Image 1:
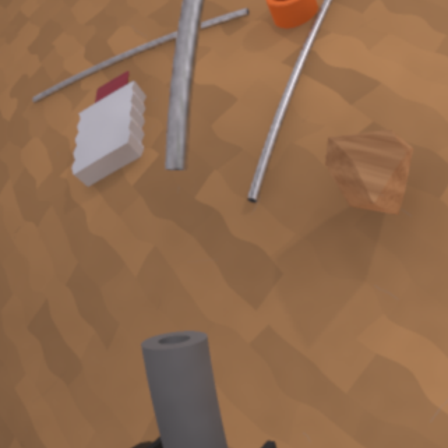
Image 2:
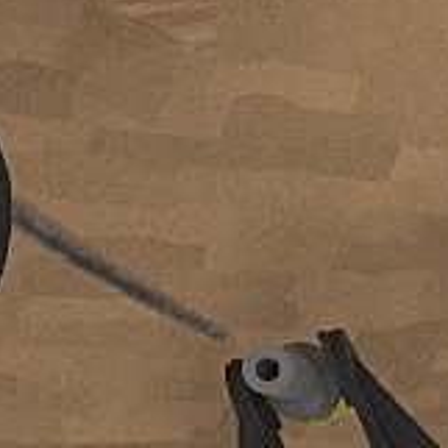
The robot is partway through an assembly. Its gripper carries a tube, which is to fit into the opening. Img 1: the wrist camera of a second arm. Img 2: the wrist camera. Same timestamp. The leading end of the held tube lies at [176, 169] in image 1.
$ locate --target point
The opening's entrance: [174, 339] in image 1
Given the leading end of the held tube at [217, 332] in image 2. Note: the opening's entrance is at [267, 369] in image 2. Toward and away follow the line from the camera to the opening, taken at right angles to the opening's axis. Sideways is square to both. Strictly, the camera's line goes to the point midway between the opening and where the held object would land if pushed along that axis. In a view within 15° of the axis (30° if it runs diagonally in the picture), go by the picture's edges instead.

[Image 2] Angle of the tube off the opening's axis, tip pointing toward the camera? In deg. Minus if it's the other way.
-1
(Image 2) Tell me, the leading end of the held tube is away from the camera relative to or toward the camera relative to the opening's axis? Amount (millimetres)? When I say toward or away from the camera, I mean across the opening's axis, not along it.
Away, 5.1 mm
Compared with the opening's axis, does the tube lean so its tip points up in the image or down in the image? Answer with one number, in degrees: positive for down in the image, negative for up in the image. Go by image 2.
1
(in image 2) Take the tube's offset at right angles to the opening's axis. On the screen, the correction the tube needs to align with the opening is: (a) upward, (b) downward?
(b) downward
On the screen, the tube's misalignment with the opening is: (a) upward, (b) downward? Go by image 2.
(a) upward
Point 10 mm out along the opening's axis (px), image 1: [166, 276]
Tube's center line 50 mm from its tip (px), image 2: [133, 286]
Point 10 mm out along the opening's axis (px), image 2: [256, 364]
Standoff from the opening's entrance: 26.8 mm
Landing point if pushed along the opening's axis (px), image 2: [251, 348]
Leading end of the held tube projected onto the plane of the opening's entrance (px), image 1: [187, 330]
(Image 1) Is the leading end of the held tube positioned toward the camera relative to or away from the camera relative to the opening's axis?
Away
